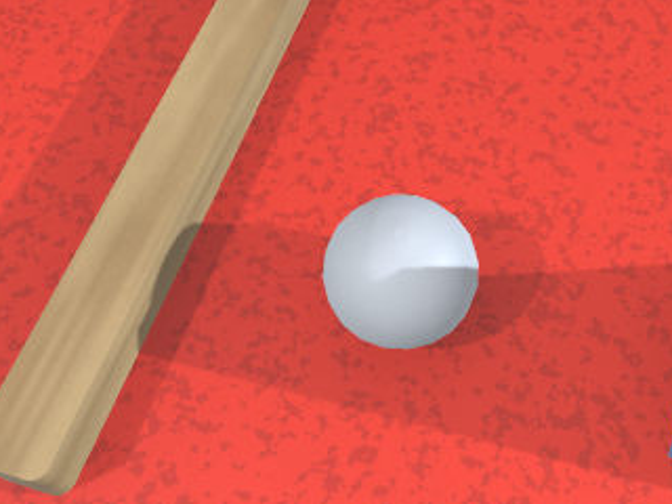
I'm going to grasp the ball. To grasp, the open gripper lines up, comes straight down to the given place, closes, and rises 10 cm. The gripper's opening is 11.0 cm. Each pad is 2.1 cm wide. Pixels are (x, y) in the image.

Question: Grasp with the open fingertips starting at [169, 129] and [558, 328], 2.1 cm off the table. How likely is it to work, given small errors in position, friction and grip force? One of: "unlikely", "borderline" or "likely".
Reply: likely
